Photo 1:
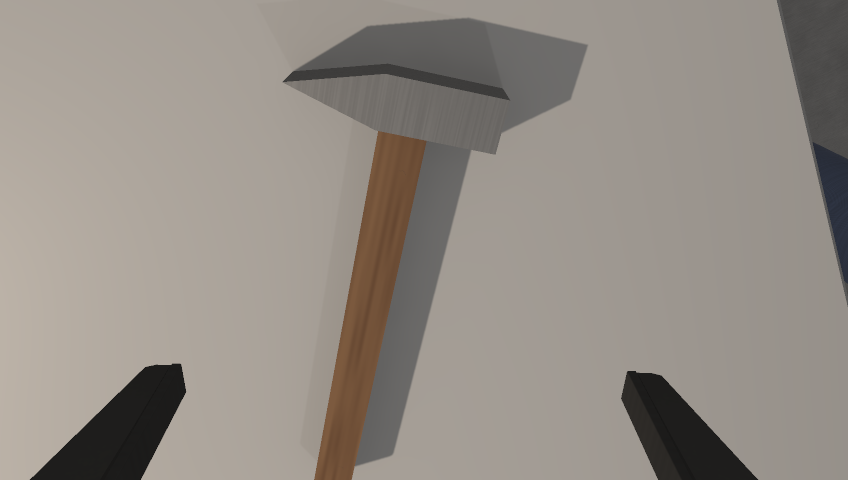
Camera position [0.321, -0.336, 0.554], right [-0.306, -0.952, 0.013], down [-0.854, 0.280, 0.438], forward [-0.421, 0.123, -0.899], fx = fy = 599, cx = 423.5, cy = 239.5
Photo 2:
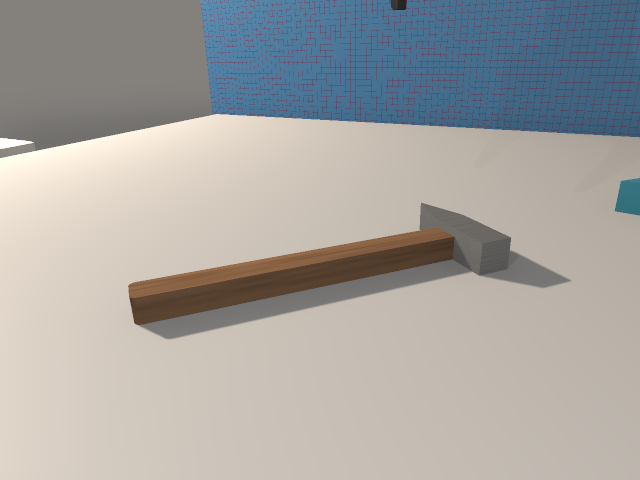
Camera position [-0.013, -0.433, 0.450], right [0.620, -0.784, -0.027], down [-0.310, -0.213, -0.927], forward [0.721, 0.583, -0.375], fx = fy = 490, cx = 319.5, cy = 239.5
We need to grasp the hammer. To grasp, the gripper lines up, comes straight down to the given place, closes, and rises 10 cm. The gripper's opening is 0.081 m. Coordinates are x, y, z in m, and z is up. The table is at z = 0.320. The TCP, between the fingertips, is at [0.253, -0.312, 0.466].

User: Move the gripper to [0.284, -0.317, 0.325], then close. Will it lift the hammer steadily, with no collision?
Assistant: No
